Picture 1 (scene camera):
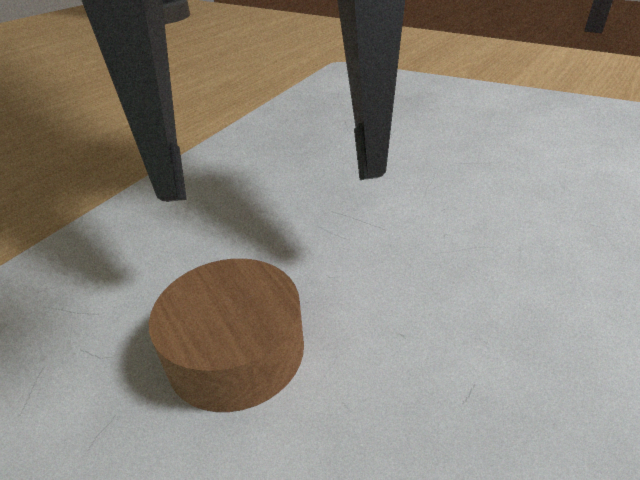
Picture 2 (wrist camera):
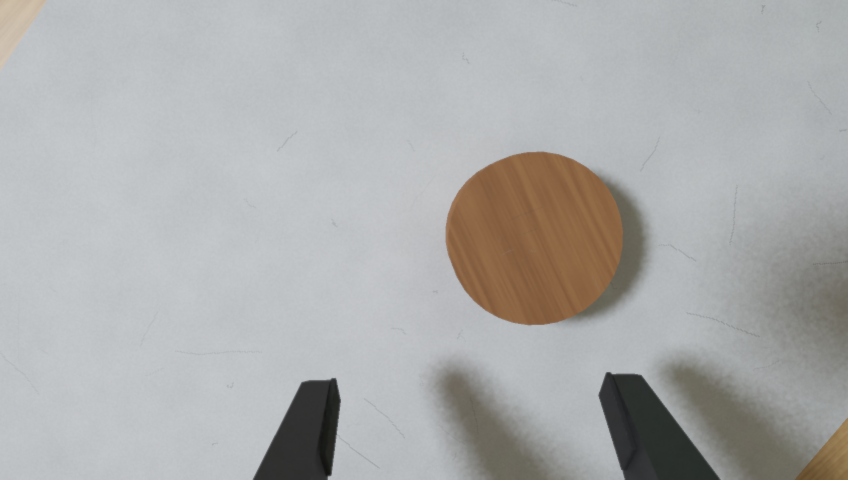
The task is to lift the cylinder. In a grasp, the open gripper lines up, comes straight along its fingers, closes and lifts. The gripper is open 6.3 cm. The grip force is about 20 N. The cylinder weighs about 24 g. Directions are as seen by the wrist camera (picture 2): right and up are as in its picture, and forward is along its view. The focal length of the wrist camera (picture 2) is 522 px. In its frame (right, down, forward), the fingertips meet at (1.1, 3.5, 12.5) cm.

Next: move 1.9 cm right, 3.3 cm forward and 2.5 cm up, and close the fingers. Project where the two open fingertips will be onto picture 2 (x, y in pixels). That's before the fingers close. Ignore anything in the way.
(419, 276) and (626, 272)

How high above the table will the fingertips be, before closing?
0.8 cm

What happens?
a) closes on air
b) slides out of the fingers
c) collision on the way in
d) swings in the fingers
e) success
e
